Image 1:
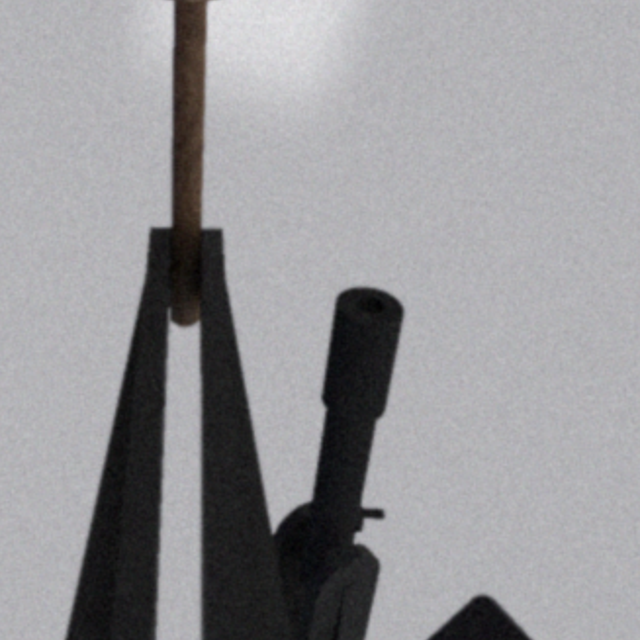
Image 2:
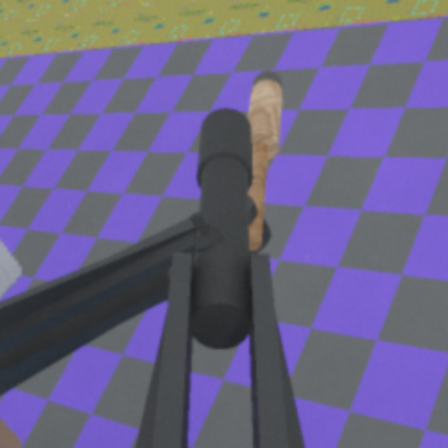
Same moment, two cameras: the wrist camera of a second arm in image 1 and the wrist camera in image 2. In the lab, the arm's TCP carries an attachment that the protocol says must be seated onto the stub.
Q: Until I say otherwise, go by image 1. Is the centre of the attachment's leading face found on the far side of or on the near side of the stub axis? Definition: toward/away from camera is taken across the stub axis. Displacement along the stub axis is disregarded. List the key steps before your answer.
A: Image 1: leading end at (370, 304), stub at (184, 322)
Image 2: leading end at (226, 130), stub at (251, 245)
Let g be the gap along the axis, d the offset away from image 1's camera, and s the offset to the right in image 1
s ≈ 34.6 mm
In image 1 it looks -4.2 mm out along the axis: 0.85 g - 0.53 d + 0.07 s = -4.2
In image 2 it looks -9.6 mm across the axis (right is positive): 0.77 d - 0.63 s = -9.6
Solving: g = 2.1 mm, d = 15.8 mm
Answer: far side
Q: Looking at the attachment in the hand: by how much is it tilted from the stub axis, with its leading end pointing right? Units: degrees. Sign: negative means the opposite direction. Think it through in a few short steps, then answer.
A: Leading end at (370, 304)
50 mm back along its center line: (338, 491)
If it were straight, that would be at (347, 502)
The difference has a component of 8.8 px left
At about 4.63 px/mm, that's 8.8 / 4.63 = 1.9 mm
Its back end leans asin(1.9 / 50) = 2° that way, so its leading end points right
Answer: 2
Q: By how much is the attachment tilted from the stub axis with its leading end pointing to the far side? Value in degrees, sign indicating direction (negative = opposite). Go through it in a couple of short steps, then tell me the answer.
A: Leading end at (370, 304)
50 mm back along its center line: (338, 491)
If it were straight, that would be at (347, 502)
The difference has a component of 9.6 px to the far side
At about 3.22 px/mm, that's 9.6 / 3.22 = 3.0 mm
Its back end leans asin(3.0 / 50) = 3° that way, so its leading end points to the near side
Answer: -3
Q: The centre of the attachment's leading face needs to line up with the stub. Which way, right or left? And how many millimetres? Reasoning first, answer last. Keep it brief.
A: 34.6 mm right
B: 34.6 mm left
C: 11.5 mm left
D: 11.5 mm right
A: Leading end at (370, 304), stub at (184, 322)
Gap along the axis ≈ 2.2 mm
Pushed straight on, it lands at (371, 294)
Its miss has a component of 184.1 px right
Scale that way ≈ 5.32 px/mm
Offset = 184.1 / 5.32 = 34.6 mm
Answer: B
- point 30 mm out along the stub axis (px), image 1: (182, 452)
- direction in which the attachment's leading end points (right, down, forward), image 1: [0.04, -0.89, -0.46]
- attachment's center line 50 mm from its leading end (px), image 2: (222, 238)
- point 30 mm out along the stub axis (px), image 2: (244, 311)
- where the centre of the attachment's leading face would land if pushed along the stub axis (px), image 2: (226, 127)
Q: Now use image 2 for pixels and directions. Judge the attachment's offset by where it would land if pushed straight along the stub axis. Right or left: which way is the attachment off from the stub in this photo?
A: It's off to the left.
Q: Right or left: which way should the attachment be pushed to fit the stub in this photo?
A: It should be pushed to the right.
